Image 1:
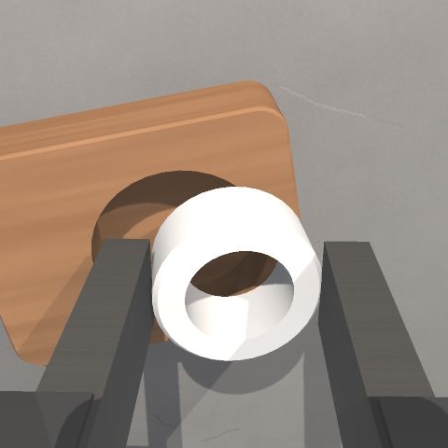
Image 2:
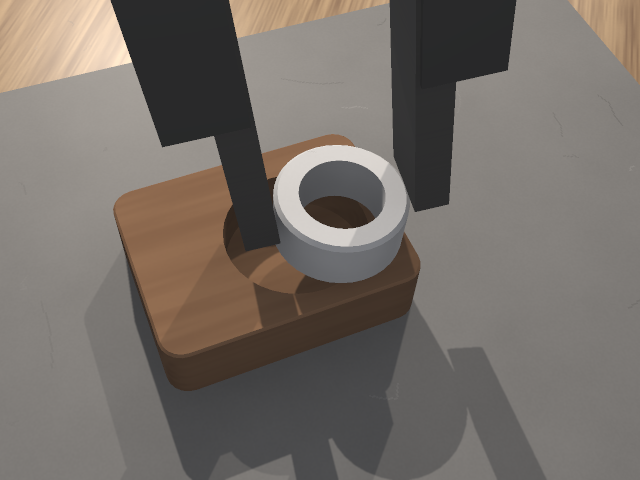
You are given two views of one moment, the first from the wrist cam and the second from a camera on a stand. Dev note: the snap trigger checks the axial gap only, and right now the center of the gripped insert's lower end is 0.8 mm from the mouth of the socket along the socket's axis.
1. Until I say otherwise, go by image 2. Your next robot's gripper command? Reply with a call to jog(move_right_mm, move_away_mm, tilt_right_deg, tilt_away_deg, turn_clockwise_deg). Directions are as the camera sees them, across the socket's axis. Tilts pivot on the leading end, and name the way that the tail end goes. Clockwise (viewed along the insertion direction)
jog(-11.1, -1.2, -2, -1, 0)
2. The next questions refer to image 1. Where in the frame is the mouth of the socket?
[181, 250]
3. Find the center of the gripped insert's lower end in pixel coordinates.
[230, 256]
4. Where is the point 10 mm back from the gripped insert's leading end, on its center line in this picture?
[236, 282]
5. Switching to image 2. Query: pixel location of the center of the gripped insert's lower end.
[337, 228]
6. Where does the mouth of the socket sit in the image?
[296, 231]
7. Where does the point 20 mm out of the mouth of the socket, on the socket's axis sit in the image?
[297, 184]
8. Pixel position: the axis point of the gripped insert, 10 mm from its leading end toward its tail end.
[340, 205]
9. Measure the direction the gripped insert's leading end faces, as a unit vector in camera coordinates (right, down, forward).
[-0.07, 0.58, 0.81]
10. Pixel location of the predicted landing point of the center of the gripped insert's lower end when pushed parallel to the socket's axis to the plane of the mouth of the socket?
[337, 229]
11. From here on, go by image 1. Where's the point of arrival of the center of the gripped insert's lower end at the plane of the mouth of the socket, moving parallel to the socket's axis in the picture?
[229, 254]
